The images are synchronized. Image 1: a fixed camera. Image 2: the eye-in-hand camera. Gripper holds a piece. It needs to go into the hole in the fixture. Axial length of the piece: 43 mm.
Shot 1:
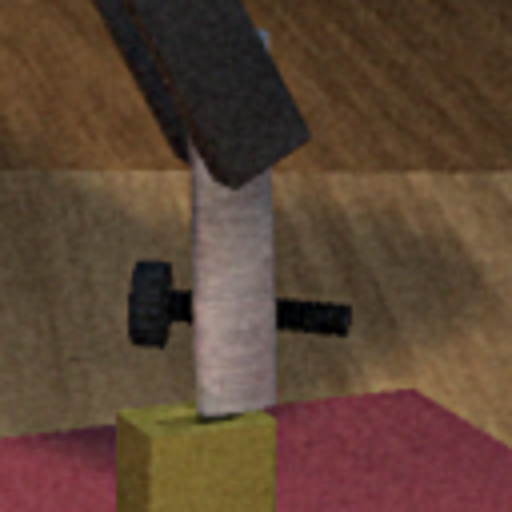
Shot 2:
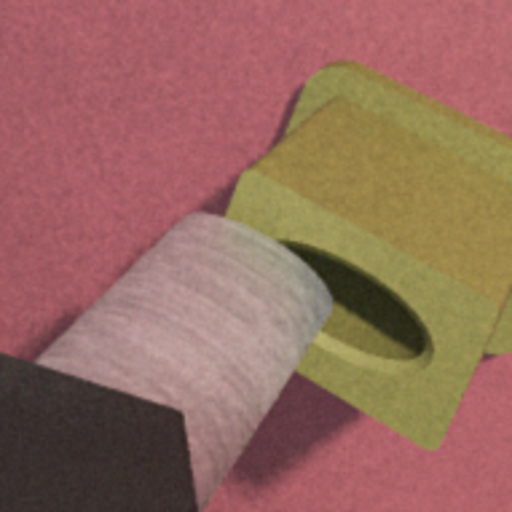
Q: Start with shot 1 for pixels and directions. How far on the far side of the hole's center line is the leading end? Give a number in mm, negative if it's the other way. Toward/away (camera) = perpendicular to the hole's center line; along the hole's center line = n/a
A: +2
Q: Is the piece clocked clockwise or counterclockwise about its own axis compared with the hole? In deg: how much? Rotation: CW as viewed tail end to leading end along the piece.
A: clockwise, 1°
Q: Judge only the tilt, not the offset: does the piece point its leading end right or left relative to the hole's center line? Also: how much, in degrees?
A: right, 2°
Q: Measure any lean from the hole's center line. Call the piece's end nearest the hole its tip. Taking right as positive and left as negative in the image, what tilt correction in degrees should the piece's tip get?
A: -2°
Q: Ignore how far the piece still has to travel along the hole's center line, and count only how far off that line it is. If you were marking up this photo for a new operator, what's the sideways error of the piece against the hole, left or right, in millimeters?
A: Right, 4 mm
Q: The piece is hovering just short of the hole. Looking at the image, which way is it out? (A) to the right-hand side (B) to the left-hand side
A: A
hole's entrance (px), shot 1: (196, 416)
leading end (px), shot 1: (236, 408)
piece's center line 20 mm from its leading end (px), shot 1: (232, 234)
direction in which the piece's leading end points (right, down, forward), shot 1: [0.04, 0.99, 0.14]
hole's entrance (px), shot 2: (337, 306)
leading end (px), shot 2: (255, 264)
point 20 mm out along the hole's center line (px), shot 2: (213, 470)
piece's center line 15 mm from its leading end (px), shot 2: (161, 378)
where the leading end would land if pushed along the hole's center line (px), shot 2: (256, 262)
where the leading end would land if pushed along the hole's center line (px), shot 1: (236, 411)
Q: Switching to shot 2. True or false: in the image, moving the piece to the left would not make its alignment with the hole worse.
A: False
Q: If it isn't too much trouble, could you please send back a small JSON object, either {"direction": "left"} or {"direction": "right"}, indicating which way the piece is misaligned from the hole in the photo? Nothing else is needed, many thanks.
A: {"direction": "left"}
